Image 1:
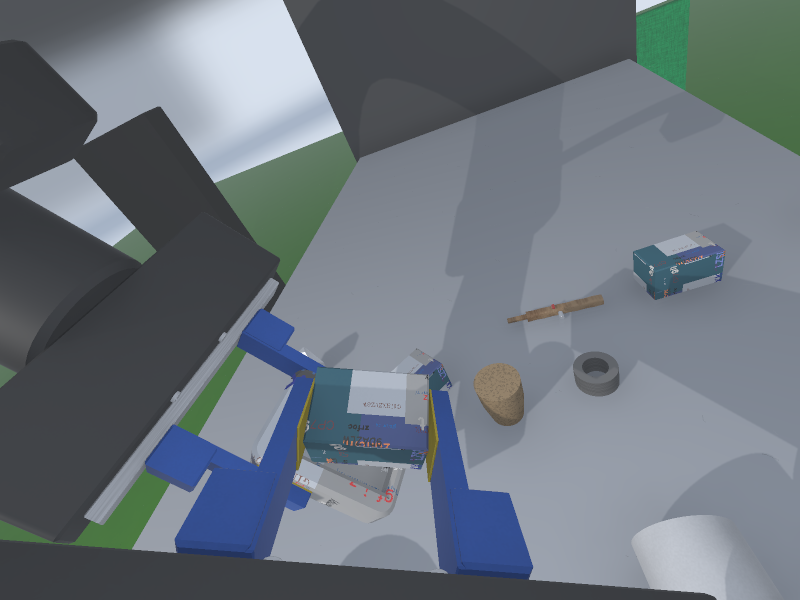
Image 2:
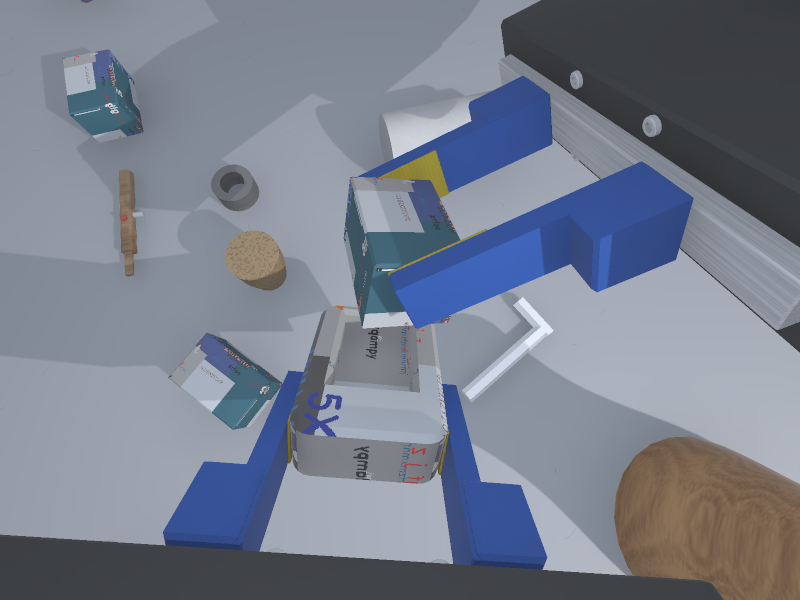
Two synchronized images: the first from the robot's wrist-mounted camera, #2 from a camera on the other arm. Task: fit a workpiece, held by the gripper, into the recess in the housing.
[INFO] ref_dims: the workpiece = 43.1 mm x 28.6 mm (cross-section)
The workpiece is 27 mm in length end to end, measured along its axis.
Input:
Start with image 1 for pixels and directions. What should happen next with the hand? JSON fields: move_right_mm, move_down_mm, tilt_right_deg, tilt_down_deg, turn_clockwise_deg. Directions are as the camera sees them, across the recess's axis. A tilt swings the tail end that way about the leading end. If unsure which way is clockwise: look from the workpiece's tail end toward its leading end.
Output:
{"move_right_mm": 1.3, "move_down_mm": -3.0, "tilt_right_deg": 16, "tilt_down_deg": 0, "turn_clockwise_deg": 16}

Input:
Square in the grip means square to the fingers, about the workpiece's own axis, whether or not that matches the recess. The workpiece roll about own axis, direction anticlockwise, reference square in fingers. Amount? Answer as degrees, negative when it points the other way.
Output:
0
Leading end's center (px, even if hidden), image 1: [370, 430]
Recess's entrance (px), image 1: [356, 443]
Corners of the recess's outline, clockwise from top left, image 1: [327, 398], [405, 434], [386, 492], [301, 453]
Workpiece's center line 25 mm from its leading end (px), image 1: [369, 407]
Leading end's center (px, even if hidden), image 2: [391, 279]
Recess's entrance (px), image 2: [375, 344]
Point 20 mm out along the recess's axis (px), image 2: [380, 302]
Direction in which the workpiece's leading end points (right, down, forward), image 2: [-0.18, 0.66, 0.73]
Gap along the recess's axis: 30.4 mm
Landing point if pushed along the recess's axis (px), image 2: [384, 346]
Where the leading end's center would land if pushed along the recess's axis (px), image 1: [352, 449]
